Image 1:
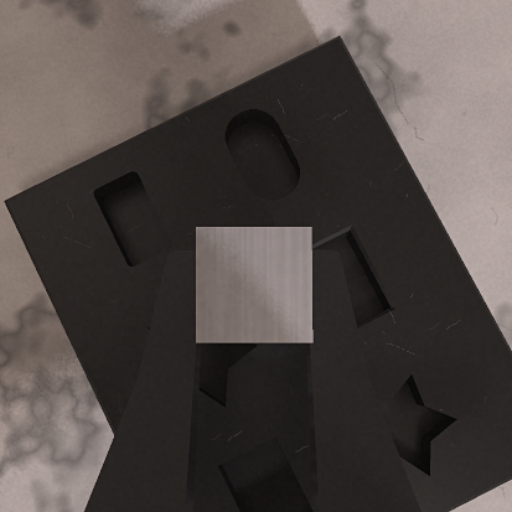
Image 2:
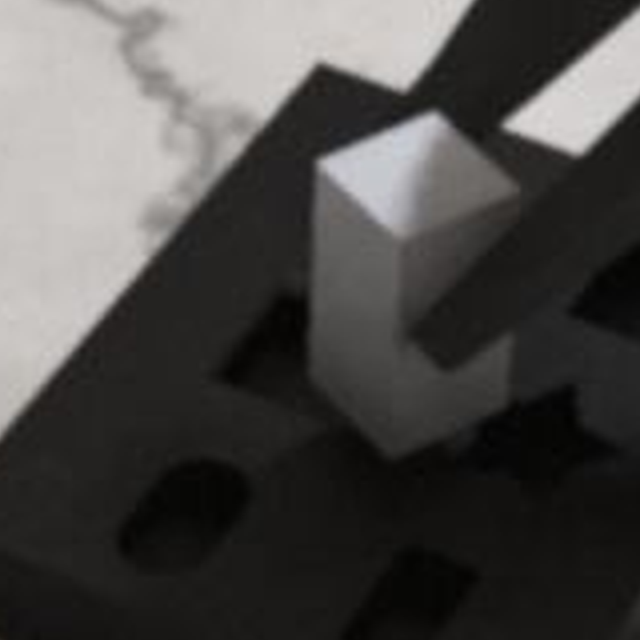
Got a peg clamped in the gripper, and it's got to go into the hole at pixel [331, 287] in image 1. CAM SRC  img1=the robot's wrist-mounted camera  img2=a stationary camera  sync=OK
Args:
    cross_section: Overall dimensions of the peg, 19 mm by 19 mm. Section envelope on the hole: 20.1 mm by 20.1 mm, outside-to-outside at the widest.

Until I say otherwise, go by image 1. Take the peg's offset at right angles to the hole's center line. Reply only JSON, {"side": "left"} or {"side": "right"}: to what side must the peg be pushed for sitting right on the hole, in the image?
{"side": "right"}

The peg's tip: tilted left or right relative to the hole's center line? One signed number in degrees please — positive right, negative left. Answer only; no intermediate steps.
-1

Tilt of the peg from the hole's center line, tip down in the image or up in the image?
up

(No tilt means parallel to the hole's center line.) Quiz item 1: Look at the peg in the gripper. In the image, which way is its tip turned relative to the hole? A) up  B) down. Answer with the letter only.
A

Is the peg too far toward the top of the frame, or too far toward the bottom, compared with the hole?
Too far toward the bottom

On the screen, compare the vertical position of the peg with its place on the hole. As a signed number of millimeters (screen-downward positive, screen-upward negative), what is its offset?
+3 mm

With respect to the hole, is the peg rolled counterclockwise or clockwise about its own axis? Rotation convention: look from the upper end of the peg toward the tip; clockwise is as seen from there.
clockwise

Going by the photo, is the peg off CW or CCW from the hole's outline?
It's off 27° CW.
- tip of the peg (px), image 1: (253, 299)
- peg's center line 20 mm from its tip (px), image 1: (253, 292)
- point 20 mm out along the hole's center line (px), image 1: (342, 276)
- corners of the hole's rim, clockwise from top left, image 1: (272, 268), (350, 229), (391, 307), (312, 346)
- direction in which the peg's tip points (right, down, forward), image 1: [0.00, 0.07, 1.00]
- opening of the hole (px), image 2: (312, 355)
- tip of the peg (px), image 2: (407, 392)
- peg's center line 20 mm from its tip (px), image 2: (413, 280)
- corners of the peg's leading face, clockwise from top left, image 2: (309, 379), (424, 327), (506, 406), (390, 459)
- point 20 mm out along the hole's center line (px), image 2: (313, 247)
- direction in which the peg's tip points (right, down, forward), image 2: [-0.05, 0.78, 0.63]
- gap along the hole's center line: 5 mm
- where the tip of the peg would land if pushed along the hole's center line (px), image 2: (407, 421)
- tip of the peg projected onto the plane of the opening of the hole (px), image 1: (253, 301)
